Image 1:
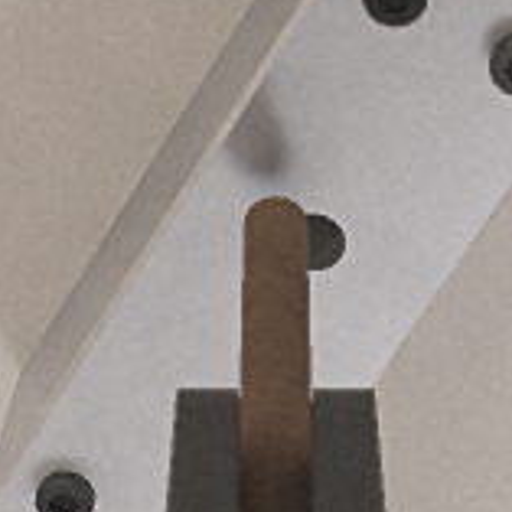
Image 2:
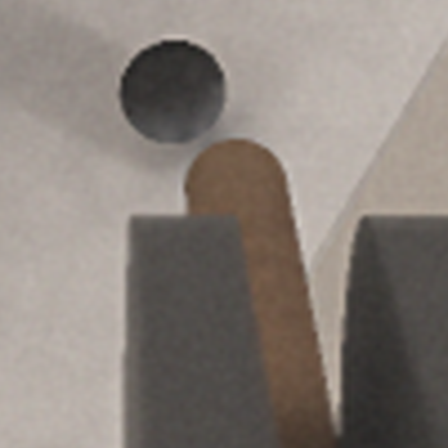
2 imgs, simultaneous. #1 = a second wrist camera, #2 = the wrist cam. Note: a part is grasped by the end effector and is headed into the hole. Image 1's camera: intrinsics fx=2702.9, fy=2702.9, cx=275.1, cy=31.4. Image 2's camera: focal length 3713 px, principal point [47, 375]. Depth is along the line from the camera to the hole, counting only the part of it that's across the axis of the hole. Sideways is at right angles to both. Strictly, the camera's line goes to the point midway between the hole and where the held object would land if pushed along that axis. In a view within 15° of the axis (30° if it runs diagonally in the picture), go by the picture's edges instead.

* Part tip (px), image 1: [275, 225]
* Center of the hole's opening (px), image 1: [312, 242]
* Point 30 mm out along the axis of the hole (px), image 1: [279, 482]
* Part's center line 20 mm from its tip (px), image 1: [275, 375]
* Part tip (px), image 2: [236, 188]
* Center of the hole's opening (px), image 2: [173, 92]
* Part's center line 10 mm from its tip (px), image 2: [247, 265]
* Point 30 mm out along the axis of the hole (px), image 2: [266, 317]
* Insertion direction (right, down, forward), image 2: [-0.08, -0.34, 0.94]
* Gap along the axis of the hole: 3.6 mm
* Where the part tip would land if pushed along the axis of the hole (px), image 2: [225, 163]
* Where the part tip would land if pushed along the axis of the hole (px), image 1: [279, 200]
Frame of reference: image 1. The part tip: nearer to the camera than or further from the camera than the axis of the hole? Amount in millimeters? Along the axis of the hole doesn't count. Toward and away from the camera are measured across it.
3.0 mm nearer
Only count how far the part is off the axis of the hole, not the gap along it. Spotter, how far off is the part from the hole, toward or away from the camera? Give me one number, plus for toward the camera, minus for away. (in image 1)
+3.0 mm
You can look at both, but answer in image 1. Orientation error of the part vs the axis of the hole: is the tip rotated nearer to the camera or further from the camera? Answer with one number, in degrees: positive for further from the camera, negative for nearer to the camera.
1
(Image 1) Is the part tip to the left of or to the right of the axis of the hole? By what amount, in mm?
2.8 mm left
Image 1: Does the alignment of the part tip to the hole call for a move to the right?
Yes
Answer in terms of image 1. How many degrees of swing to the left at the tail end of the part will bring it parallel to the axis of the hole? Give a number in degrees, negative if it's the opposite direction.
4
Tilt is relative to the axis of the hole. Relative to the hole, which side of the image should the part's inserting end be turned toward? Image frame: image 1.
Right
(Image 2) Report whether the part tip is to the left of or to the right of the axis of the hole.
Right
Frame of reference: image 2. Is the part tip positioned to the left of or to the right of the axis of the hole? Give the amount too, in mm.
0.9 mm right
